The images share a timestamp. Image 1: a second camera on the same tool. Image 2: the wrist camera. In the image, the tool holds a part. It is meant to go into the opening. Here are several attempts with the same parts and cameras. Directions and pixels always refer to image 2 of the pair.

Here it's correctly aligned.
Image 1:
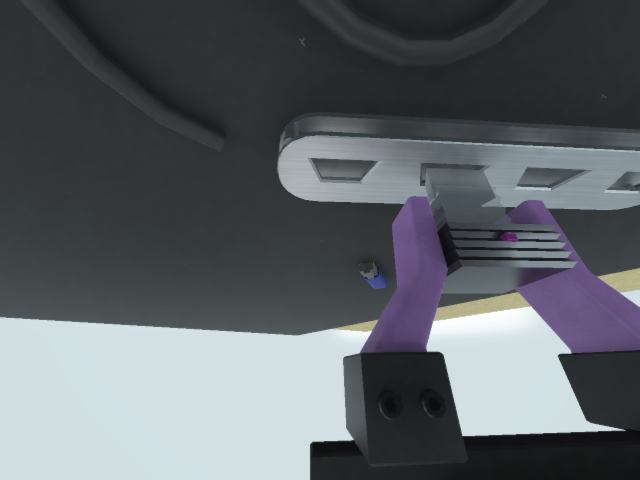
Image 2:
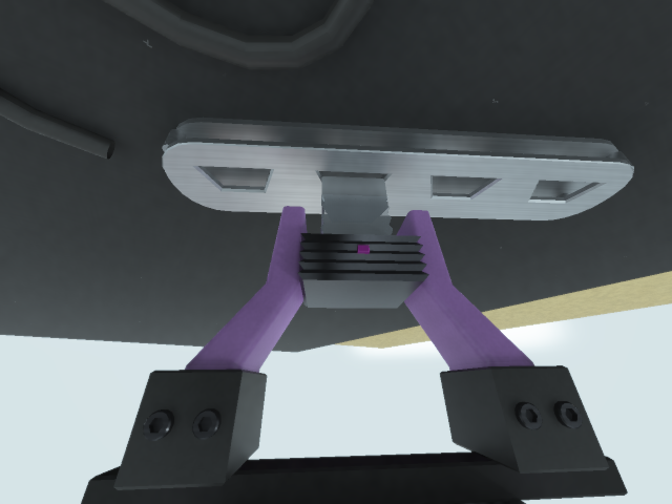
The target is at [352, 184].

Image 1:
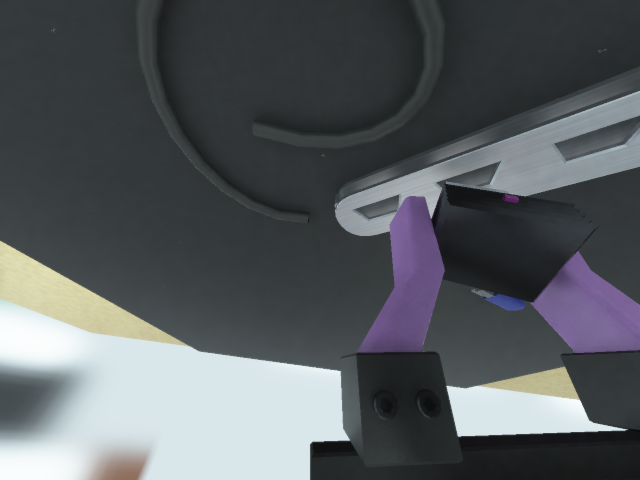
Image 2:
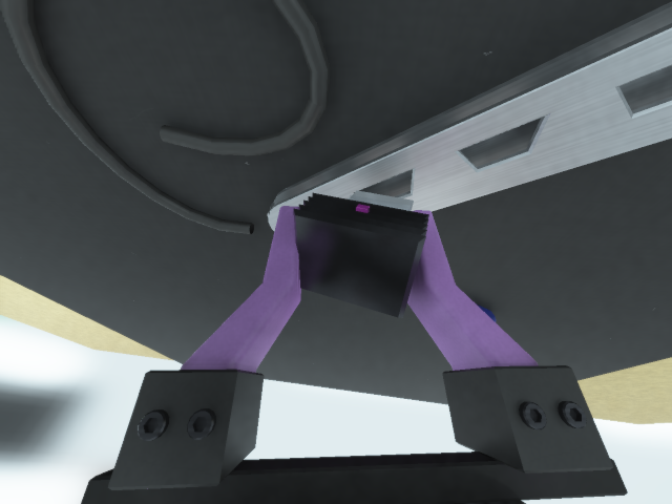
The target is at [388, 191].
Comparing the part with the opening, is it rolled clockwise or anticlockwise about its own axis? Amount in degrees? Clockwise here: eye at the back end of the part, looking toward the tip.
clockwise, 30 deg
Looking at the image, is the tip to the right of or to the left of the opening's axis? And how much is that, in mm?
left, 2 mm
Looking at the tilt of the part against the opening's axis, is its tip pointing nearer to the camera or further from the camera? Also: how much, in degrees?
further, 19 deg

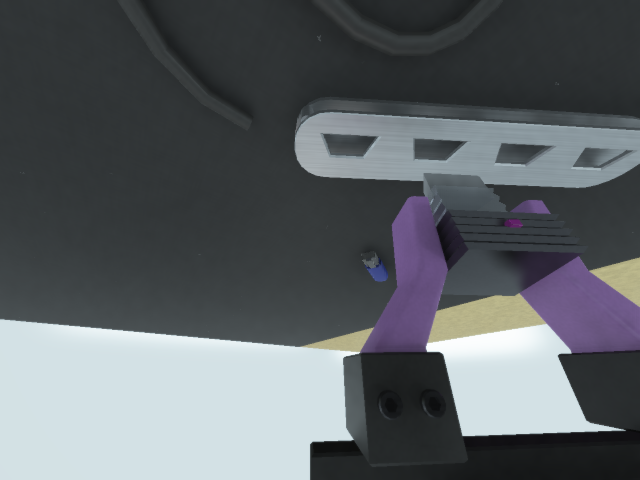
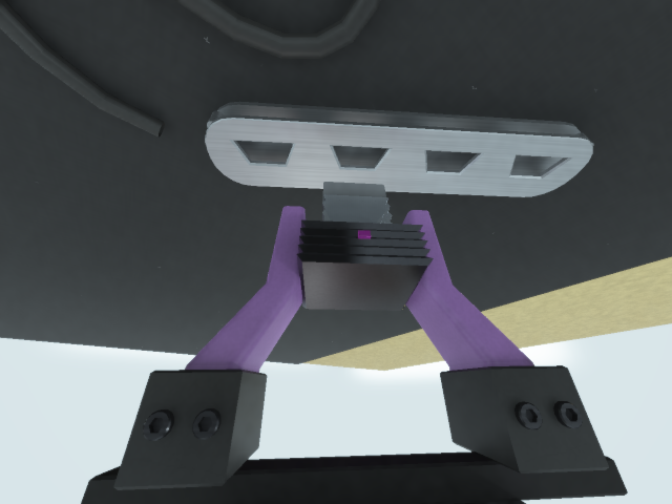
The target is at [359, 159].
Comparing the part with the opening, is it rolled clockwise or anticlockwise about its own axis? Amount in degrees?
0 deg
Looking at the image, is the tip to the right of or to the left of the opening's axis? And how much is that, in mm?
left, 4 mm
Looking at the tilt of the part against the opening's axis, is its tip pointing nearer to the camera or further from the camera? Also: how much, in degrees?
further, 6 deg

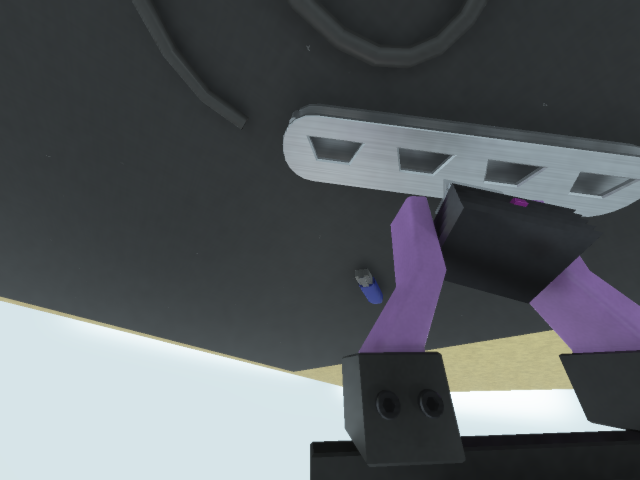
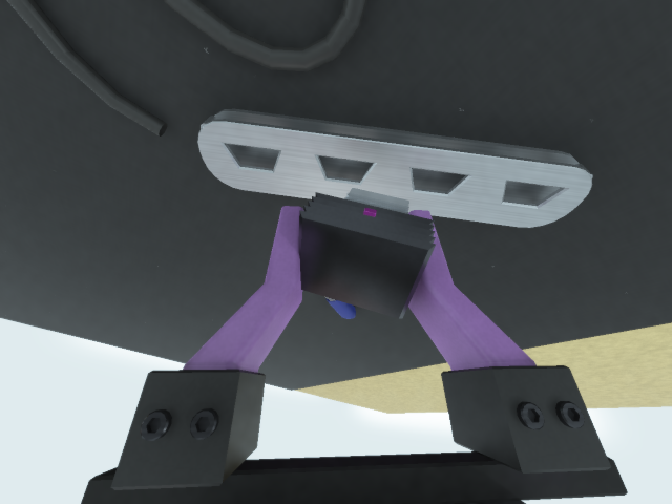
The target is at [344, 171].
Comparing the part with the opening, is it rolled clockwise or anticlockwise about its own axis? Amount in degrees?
0 deg
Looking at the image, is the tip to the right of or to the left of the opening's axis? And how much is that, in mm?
right, 15 mm
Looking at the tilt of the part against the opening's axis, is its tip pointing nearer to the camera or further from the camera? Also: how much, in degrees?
further, 14 deg
